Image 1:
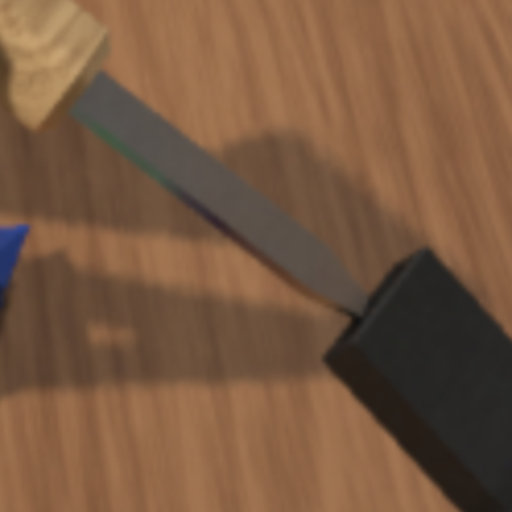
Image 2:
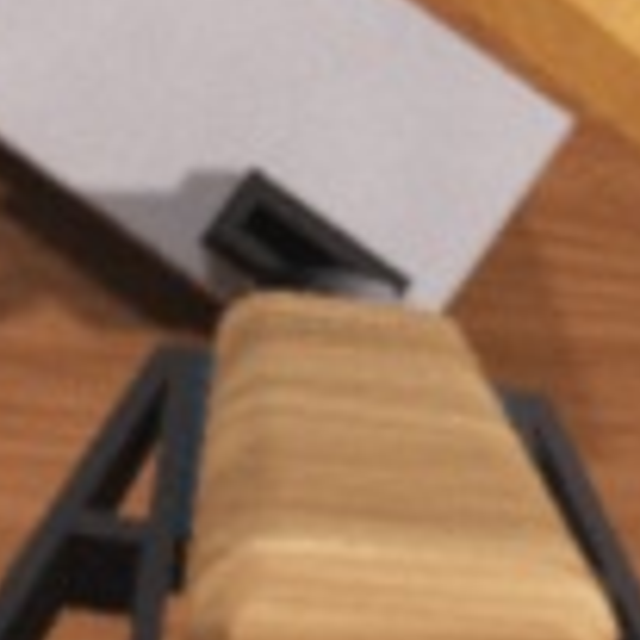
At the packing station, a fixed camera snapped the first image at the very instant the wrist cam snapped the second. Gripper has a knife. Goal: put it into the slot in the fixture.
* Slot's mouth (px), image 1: (373, 300)
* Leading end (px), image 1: (363, 308)
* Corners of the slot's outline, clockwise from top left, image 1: (395, 267), (411, 258), (351, 336), (335, 344)
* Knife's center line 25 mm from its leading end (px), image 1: (212, 190)
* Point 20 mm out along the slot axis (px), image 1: (270, 187)
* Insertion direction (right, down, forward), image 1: [0.68, 0.74, -0.01]
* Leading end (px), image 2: (319, 272)
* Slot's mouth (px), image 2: (309, 258)
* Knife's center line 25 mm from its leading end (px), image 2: (328, 318)
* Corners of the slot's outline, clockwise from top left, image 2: (257, 199), (383, 289), (362, 318), (236, 228)
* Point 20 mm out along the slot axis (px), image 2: (313, 256)
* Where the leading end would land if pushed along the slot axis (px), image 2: (319, 272)
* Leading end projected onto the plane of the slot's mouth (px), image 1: (365, 310)

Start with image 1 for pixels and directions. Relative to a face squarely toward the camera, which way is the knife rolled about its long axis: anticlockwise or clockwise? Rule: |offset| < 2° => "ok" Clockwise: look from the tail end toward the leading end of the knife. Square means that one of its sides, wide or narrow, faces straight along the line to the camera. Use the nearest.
Clockwise

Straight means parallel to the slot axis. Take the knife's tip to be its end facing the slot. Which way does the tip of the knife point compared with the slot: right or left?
Right

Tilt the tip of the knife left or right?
Left

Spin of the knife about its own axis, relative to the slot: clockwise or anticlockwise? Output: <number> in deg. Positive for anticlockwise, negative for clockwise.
29

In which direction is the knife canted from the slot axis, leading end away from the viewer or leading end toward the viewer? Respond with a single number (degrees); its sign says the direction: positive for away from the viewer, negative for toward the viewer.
-2

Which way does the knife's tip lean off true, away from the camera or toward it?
Toward
